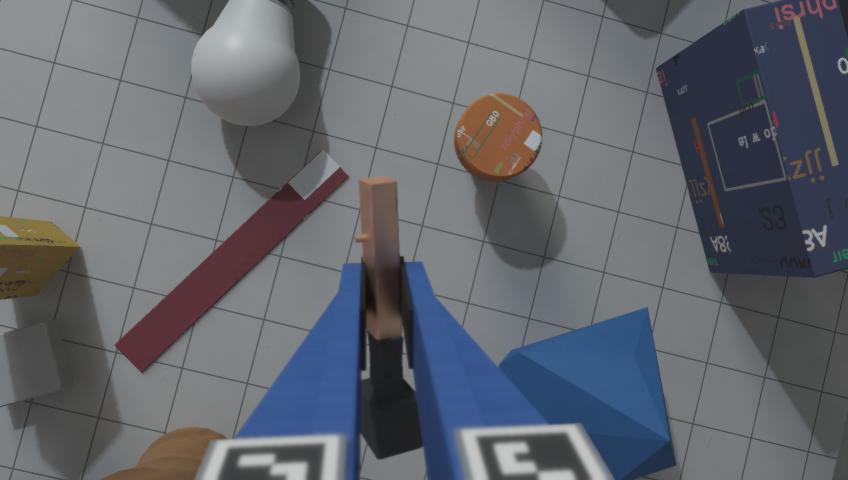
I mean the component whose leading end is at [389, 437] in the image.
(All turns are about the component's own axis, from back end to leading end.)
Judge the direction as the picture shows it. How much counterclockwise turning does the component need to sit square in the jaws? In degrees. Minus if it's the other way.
-19.2
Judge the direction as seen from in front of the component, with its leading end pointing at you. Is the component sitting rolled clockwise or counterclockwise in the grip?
clockwise
